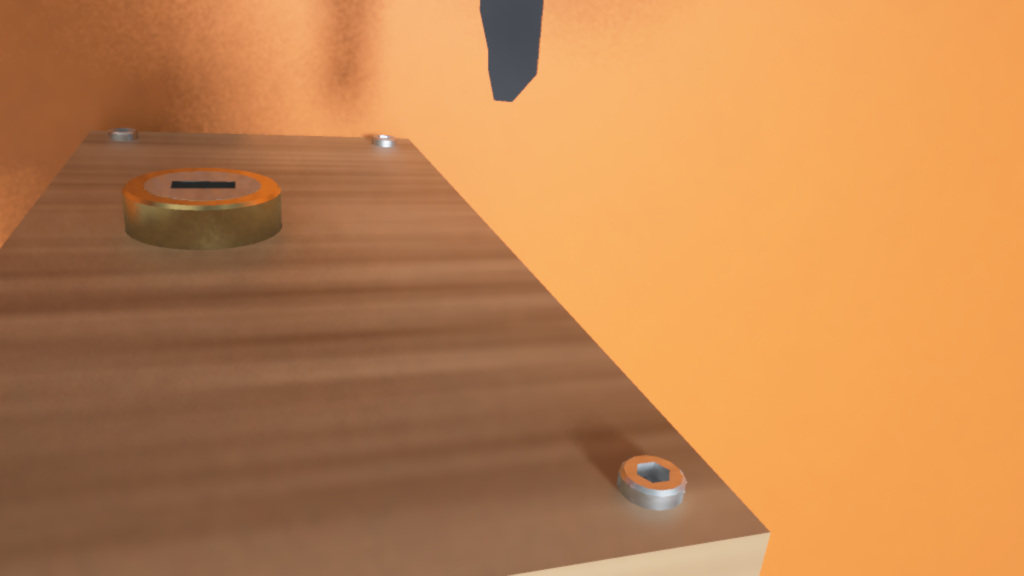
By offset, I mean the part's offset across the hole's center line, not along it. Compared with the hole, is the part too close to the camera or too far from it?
Too close
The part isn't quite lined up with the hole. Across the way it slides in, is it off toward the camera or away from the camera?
toward
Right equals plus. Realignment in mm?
-32.5 mm
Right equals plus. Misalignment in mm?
32.5 mm
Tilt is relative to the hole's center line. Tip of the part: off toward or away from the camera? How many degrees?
Toward, 4°
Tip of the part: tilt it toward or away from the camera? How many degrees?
Away, 4°
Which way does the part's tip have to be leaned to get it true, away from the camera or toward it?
Away
